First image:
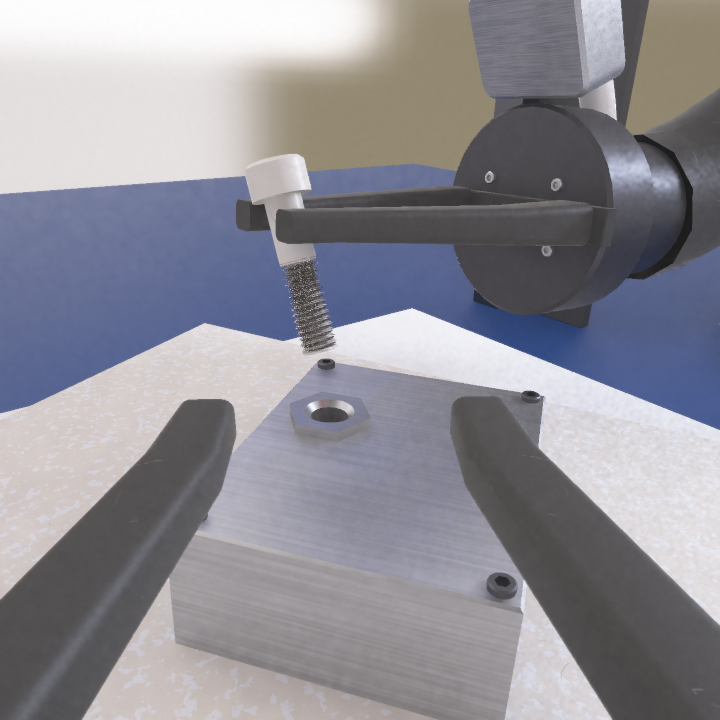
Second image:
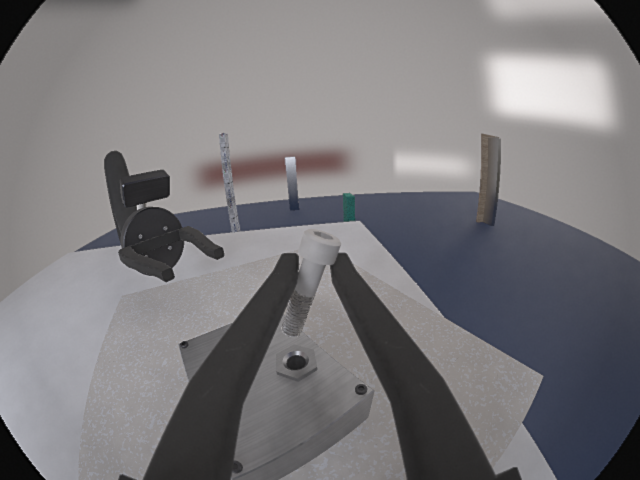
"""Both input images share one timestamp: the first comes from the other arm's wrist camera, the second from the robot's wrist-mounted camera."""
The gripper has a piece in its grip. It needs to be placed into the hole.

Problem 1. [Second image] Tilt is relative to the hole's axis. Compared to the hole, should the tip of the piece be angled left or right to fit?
Right.
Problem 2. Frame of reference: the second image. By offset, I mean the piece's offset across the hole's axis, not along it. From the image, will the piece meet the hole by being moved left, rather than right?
Yes
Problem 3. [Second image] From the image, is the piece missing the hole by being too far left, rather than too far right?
No
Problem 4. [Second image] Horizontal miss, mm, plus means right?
1 mm
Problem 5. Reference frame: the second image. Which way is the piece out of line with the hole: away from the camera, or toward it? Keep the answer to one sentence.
It is out of line away from the camera.
